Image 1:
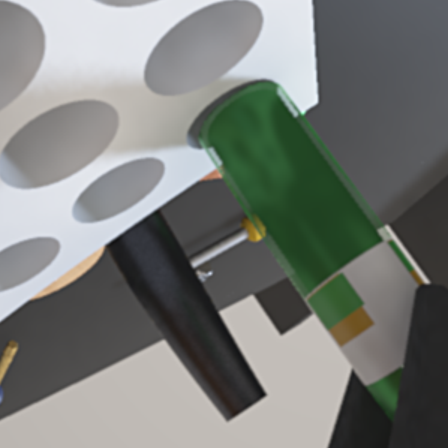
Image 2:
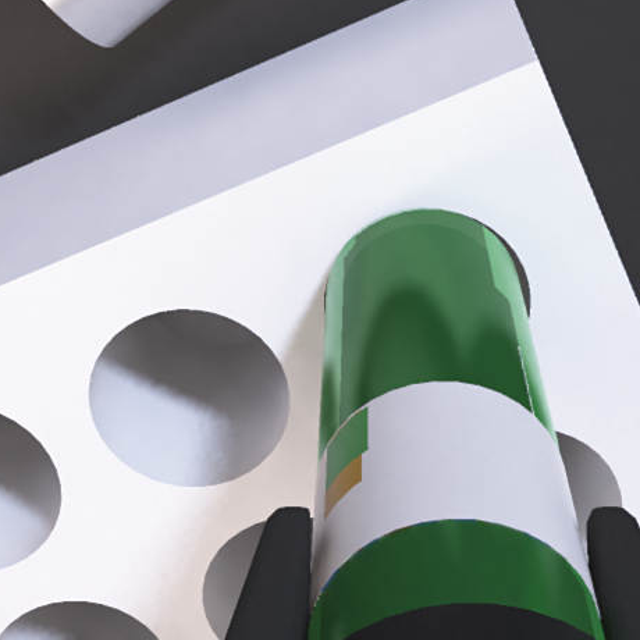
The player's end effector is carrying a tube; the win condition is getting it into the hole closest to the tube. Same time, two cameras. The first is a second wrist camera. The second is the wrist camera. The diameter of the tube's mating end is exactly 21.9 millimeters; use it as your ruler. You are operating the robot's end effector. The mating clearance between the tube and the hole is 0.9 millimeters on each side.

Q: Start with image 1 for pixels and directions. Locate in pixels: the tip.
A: [239, 112]
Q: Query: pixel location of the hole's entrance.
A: [233, 115]
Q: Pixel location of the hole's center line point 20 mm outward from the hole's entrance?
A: [282, 187]
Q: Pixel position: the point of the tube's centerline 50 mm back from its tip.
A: [372, 302]
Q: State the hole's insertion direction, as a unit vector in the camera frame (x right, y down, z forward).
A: [-0.58, -0.80, 0.17]
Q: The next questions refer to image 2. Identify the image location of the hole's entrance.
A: [427, 305]
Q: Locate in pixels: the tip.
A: [422, 294]
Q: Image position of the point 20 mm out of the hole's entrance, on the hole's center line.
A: [435, 388]
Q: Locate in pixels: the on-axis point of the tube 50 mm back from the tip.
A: [445, 546]
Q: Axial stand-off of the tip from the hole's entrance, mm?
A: 0 mm
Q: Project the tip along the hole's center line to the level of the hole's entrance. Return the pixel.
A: [422, 293]
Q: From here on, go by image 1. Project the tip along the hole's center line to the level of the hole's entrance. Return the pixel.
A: [239, 111]
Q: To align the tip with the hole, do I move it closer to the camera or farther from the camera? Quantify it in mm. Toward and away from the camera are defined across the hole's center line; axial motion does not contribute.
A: 0 mm
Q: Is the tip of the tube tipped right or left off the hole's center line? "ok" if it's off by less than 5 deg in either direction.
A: ok
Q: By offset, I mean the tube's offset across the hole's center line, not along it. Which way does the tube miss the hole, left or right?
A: right
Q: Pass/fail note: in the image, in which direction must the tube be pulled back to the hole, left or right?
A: Left
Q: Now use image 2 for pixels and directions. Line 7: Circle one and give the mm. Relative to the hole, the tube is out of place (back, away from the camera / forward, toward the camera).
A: Forward, toward the camera, 2 mm
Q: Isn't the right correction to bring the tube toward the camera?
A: No
